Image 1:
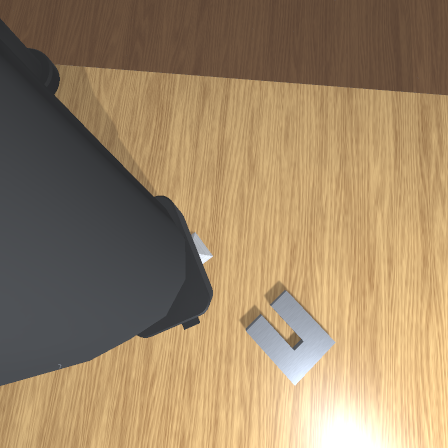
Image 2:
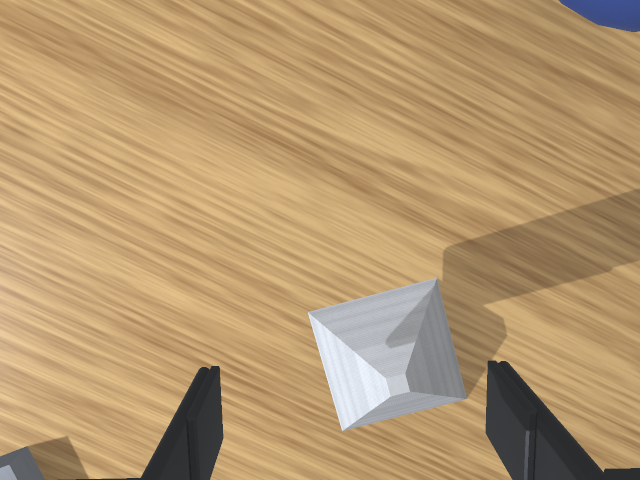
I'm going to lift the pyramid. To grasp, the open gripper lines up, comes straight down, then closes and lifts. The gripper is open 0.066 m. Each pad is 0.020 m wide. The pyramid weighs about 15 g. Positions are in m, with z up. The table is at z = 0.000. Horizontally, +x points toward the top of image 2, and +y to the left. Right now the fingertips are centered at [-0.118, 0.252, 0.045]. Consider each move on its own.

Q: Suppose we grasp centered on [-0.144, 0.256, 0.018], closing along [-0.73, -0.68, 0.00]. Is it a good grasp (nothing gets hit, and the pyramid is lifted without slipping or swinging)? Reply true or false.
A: false

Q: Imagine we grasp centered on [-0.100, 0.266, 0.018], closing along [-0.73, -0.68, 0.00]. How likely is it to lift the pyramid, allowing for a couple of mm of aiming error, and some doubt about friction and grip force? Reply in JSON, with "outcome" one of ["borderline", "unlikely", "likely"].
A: {"outcome": "unlikely"}

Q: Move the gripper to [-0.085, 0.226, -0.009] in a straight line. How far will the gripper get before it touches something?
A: About 0.058 m
